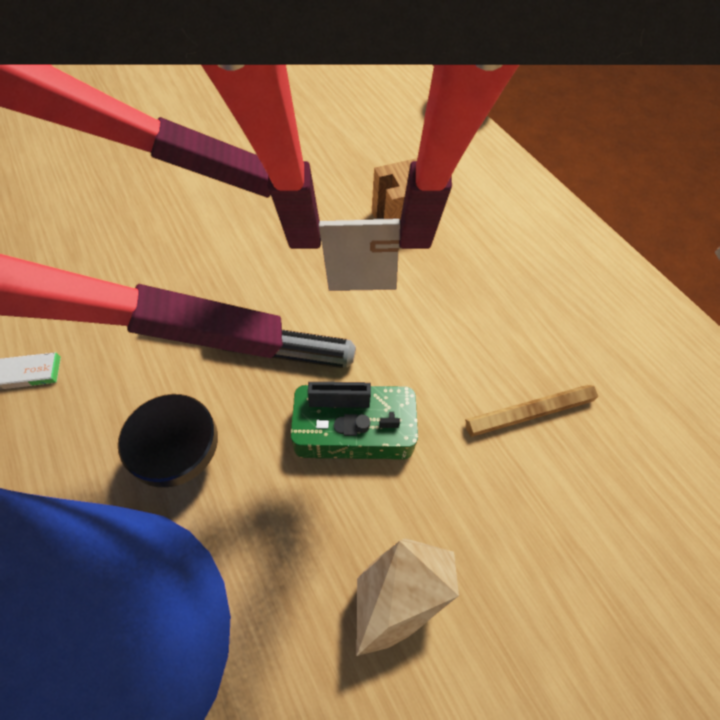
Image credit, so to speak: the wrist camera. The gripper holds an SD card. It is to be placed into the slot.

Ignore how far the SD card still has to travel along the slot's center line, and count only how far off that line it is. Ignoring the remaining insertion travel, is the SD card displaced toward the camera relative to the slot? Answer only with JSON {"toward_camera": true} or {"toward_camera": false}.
{"toward_camera": false}
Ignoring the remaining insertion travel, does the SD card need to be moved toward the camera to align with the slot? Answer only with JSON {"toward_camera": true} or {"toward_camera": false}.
{"toward_camera": true}
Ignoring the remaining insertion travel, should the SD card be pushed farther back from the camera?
No.
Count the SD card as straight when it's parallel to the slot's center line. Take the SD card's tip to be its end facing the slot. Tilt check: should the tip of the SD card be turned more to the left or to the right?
left
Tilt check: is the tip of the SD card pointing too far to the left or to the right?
right
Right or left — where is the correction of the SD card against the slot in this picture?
Left
